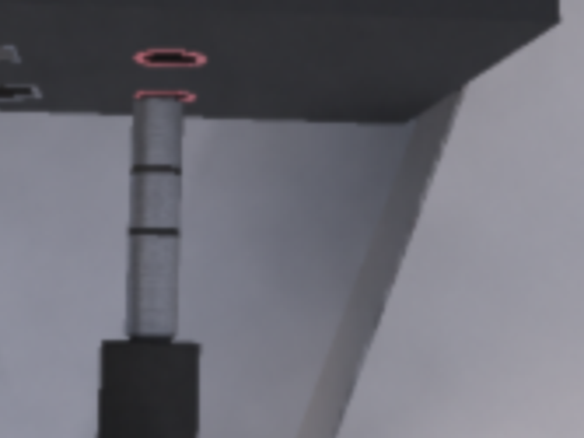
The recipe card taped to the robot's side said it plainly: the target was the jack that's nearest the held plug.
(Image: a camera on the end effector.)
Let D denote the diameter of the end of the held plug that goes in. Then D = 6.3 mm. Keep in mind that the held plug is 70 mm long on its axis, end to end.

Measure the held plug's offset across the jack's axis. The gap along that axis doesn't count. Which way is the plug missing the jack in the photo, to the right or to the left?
It's missing it to the left.
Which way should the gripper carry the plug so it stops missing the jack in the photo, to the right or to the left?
It should carry it to the right.
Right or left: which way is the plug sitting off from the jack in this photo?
left
